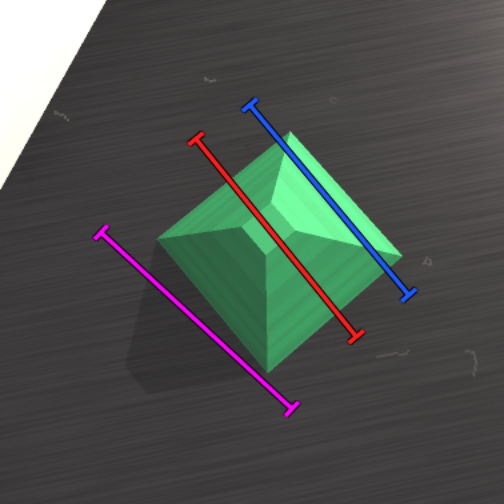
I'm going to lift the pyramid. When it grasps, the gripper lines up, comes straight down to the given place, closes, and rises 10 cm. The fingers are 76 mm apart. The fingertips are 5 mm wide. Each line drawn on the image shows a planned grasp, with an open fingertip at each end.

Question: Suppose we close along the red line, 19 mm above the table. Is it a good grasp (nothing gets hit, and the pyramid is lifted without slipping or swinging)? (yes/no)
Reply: no
